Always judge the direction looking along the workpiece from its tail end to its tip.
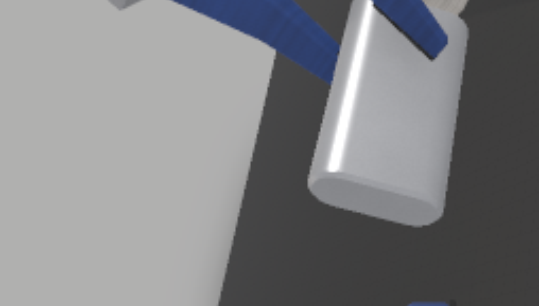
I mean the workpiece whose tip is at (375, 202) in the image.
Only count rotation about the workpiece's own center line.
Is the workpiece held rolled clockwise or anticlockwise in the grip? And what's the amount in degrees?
clockwise, 17°
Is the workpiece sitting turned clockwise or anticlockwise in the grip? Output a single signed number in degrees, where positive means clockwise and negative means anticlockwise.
+17
